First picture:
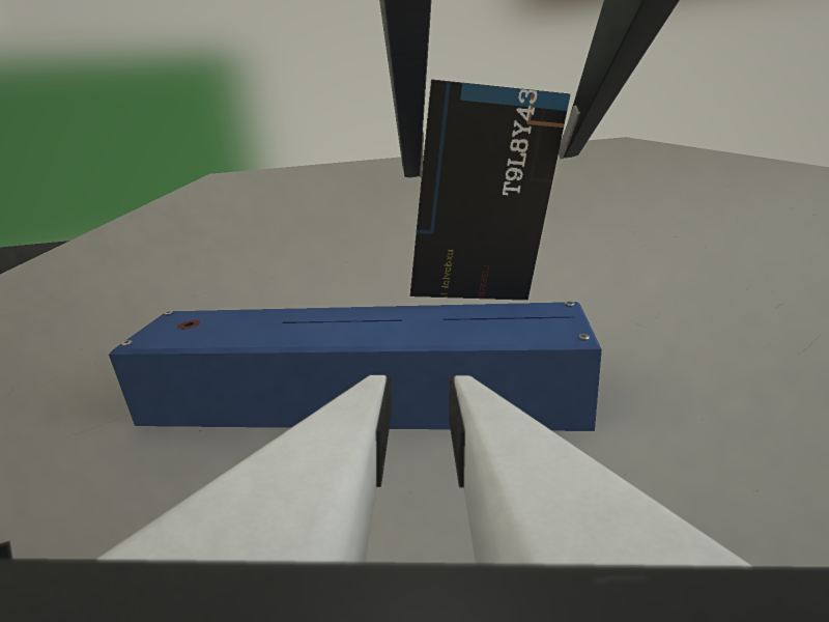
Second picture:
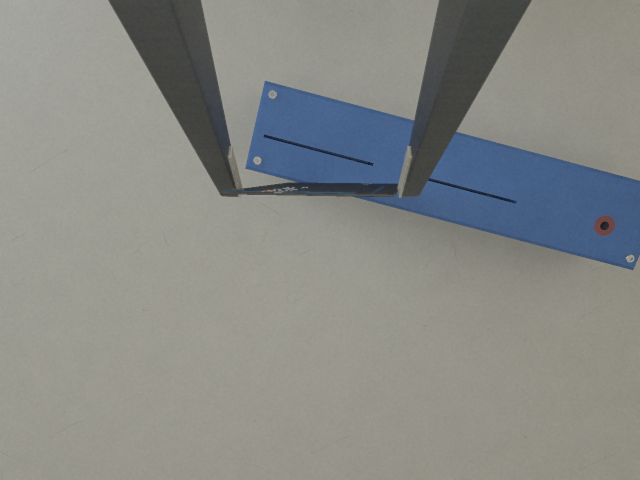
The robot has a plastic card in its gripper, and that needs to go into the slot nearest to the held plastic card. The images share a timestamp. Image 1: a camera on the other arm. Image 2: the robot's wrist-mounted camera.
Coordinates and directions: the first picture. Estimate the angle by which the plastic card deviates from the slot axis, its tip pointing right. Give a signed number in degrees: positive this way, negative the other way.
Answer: -10

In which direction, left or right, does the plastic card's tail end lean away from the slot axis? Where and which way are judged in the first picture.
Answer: Right

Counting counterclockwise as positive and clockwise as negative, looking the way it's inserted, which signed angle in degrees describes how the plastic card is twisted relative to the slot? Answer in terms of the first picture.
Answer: 15°

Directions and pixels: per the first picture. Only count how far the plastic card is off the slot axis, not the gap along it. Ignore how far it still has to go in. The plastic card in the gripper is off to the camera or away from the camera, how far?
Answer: Away from the camera, 12.1 mm.

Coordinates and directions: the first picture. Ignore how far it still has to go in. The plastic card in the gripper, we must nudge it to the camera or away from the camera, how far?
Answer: To the camera, 12.1 mm.

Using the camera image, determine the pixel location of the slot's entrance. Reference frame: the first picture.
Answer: (507, 318)

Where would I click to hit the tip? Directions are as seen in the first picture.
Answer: (470, 298)

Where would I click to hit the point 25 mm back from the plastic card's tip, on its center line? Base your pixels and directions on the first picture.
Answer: (478, 244)

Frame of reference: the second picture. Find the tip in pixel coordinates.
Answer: (343, 183)

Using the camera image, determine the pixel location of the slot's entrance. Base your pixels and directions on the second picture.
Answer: (318, 150)

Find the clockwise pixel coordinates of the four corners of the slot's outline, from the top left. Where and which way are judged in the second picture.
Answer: (266, 134), (371, 162), (370, 165), (265, 137)

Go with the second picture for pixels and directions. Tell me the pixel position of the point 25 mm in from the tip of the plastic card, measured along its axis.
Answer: (335, 186)

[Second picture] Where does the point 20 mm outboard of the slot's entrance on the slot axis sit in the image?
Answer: (317, 150)

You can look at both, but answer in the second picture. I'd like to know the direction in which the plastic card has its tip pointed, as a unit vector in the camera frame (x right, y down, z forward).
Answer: [0.19, -0.15, 0.97]

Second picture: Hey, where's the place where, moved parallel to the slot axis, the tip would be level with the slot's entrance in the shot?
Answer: (343, 183)

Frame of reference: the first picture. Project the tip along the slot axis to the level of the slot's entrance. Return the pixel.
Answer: (470, 307)
